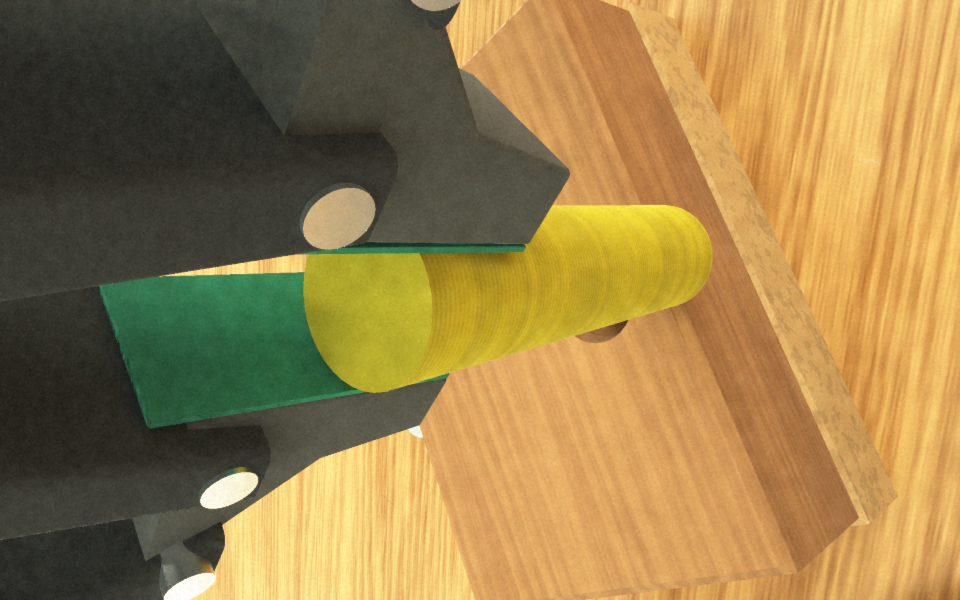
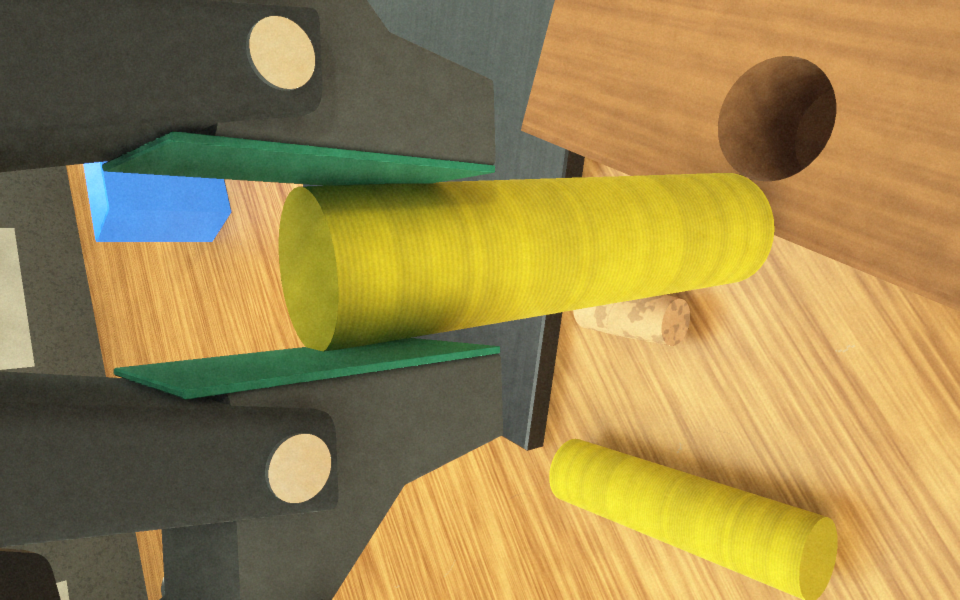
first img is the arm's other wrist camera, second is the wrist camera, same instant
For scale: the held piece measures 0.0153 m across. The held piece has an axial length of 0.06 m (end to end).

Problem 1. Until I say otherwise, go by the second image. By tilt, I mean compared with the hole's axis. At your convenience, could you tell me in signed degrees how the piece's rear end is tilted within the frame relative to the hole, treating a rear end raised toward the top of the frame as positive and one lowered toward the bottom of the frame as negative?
-5.4°
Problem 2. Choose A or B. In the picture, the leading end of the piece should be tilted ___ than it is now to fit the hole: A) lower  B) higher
A
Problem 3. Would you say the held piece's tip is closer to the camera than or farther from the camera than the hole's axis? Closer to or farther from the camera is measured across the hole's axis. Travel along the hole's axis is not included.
Farther
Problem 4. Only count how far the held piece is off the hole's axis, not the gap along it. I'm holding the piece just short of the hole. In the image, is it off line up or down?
down
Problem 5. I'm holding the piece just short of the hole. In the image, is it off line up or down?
down
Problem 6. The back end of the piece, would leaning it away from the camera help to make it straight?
No
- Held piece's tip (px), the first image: (661, 256)
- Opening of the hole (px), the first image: (591, 295)
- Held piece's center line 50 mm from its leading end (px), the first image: (444, 288)
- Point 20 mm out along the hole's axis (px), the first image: (509, 305)
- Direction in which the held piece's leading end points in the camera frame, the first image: [0.61, -0.11, 0.78]
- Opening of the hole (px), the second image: (773, 119)
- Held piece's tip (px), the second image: (724, 228)
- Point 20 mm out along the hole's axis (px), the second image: (686, 99)
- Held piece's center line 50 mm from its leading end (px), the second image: (405, 261)
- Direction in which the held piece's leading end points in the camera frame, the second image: [0.83, -0.12, 0.54]
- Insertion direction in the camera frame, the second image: [0.76, -0.05, 0.64]
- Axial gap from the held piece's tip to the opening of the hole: 1 mm
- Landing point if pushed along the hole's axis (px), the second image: (729, 228)
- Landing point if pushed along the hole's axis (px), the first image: (666, 256)
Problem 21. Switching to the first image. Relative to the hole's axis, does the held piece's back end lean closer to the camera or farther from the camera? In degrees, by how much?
Closer, 7.6 deg
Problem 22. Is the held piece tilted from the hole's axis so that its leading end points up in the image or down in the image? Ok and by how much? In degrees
Up, 2.1 deg
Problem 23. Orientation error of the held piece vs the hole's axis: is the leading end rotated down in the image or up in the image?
Up
